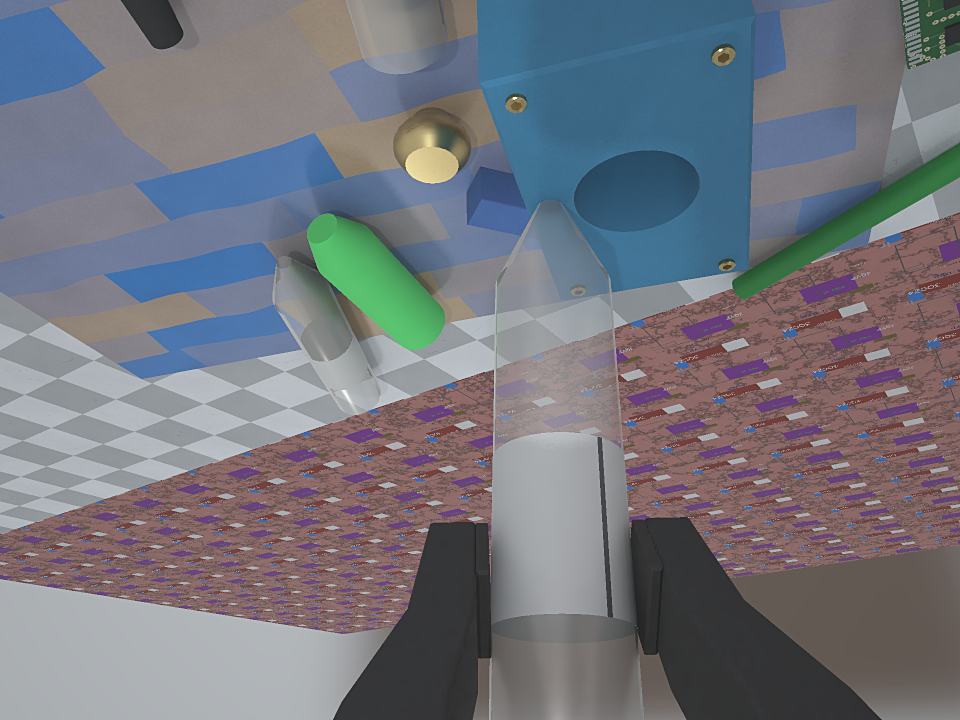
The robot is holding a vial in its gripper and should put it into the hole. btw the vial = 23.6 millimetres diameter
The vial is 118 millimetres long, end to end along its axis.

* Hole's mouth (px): [636, 193]
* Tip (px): [550, 208]
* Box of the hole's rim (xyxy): [574, 150, 699, 231]
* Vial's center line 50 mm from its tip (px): [556, 414]
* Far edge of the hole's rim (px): [637, 230]
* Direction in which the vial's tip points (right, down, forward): [0.02, -0.87, 0.50]

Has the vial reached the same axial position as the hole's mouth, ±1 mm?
Yes
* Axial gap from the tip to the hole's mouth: 0.3 mm
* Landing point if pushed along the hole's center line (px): [550, 207]

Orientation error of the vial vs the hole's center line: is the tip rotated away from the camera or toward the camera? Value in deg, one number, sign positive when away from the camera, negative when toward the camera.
+3

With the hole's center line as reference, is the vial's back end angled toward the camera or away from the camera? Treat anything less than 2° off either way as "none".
Toward

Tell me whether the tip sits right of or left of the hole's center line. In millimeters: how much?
Left, 18.6 mm

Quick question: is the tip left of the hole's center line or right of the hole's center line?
Left

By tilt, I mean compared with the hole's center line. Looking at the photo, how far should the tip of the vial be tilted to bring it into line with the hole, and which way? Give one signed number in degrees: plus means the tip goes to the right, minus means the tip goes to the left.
-2°

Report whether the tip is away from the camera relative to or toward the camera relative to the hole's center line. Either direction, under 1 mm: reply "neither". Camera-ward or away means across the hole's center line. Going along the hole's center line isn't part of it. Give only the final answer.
neither
